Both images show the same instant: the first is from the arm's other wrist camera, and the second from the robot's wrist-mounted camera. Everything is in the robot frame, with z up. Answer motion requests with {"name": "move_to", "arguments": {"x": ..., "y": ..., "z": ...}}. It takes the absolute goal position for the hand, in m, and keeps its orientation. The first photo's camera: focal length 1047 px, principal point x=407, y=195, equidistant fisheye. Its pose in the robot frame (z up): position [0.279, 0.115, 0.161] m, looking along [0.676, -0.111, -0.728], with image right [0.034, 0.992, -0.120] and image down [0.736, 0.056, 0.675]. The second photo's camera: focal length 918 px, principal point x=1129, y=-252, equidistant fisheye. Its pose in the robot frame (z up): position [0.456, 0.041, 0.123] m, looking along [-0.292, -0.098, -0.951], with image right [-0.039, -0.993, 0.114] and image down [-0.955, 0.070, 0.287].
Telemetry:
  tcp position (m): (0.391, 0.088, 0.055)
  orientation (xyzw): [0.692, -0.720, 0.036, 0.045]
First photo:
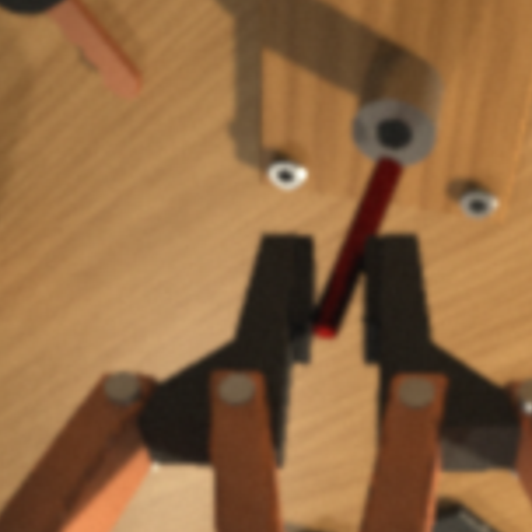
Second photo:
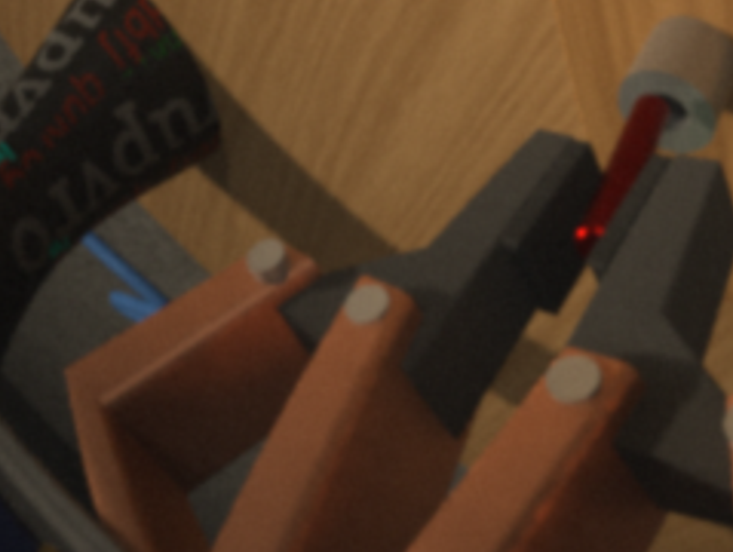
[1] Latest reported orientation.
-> [0.692, -0.720, 0.036, 0.045]

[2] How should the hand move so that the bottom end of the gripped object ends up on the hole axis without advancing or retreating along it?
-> {"name": "move_to", "arguments": {"x": 0.388, "y": 0.088, "z": 0.055}}
